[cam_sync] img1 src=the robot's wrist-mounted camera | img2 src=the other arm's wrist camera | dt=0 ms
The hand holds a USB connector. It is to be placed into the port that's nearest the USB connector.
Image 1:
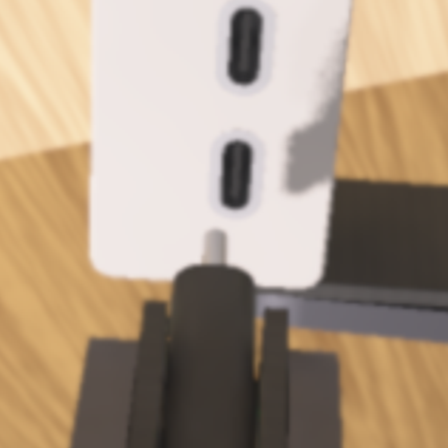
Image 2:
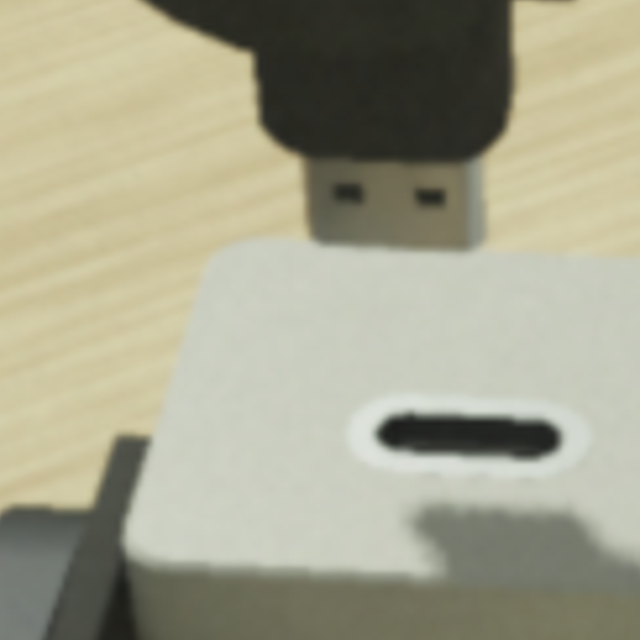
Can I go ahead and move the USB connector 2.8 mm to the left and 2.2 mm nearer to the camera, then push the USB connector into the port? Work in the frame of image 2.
No. That move goes the wrong way. Shift the USB connector 2.8 mm to the right and 2.2 mm nearer to the camera. Then push it straight in.

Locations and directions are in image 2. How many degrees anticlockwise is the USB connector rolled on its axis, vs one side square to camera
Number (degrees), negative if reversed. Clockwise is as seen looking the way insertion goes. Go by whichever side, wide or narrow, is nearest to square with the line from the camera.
-10

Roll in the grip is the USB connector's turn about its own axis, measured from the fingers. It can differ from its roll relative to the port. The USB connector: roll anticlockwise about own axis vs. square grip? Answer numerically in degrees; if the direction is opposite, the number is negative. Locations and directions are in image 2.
0
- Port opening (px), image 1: (236, 175)
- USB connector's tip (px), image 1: (214, 259)
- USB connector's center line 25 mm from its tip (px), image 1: (208, 436)
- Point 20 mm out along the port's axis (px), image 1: (229, 299)
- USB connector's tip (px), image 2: (397, 237)
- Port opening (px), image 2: (469, 436)
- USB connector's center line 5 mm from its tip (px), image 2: (391, 148)
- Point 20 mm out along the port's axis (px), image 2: (452, 83)
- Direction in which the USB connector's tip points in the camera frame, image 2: [-0.05, 0.74, 0.67]
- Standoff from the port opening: 10.2 mm
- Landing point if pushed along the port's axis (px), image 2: (408, 409)
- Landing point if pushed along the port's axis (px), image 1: (218, 198)

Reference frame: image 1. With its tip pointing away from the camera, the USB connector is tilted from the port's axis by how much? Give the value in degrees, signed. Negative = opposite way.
0
